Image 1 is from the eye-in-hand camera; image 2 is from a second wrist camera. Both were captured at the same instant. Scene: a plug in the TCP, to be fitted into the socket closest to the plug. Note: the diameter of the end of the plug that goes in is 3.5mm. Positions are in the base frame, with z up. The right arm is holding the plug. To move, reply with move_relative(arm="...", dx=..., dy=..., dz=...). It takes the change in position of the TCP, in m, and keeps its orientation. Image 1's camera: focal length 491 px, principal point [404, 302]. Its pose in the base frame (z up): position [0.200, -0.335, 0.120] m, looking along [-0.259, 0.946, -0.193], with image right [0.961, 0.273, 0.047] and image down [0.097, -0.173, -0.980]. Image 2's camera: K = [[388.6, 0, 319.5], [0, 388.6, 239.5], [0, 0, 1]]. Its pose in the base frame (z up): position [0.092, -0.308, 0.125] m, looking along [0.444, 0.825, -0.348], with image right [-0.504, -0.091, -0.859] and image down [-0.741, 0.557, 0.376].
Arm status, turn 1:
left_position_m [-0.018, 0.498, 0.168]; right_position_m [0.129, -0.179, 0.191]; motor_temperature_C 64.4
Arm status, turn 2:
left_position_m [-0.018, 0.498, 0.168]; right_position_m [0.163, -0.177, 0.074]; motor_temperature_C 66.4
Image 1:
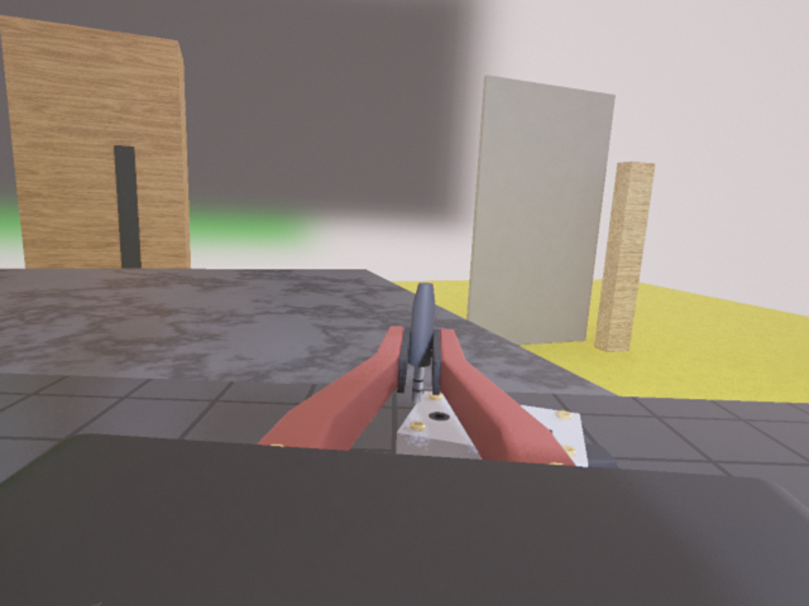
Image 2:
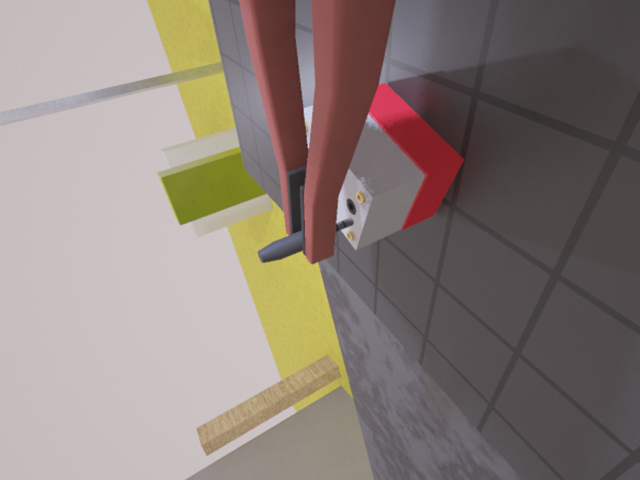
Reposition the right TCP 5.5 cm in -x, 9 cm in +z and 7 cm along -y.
move_relative(arm="right", dx=-0.055, dy=-0.070, dz=0.090)
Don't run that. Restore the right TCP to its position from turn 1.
move_relative(arm="right", dx=-0.034, dy=-0.002, dz=0.117)
